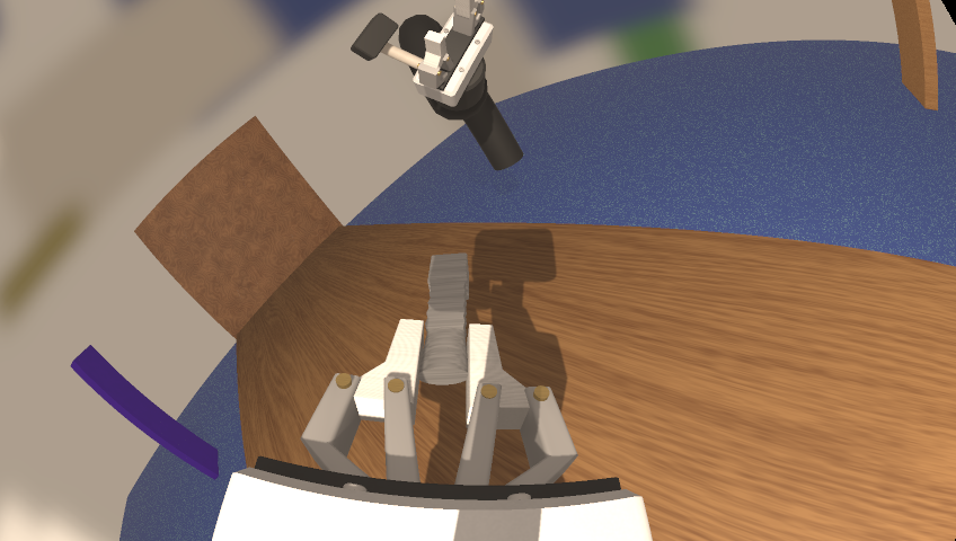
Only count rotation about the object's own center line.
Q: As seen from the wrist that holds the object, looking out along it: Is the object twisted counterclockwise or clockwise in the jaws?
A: counterclockwise

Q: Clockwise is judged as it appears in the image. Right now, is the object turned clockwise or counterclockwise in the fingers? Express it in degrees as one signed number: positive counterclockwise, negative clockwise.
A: +10

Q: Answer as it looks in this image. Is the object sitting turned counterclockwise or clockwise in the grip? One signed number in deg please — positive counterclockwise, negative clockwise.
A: +10

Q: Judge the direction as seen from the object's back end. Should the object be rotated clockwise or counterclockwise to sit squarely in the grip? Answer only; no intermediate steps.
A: clockwise
